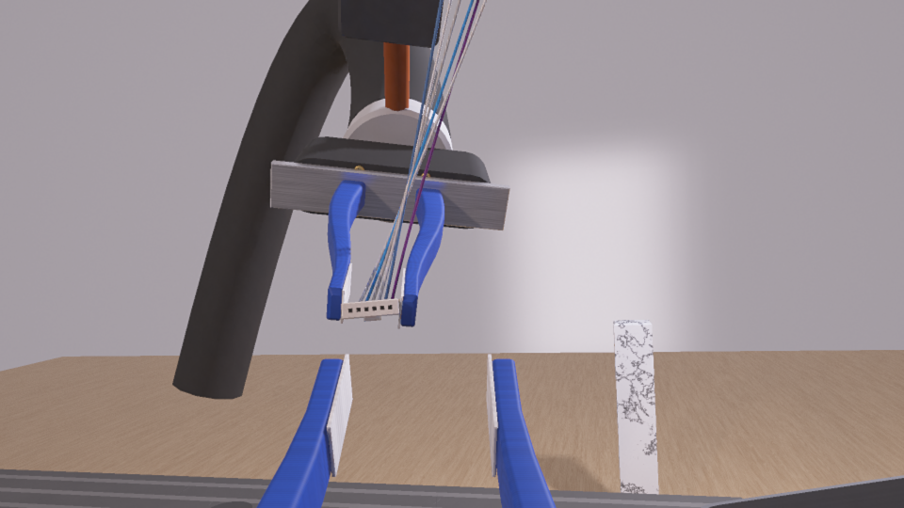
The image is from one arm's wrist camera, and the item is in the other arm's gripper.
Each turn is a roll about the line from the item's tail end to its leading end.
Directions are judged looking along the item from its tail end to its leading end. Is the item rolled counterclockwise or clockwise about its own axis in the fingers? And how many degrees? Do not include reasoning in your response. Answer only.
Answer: clockwise, 9.9°
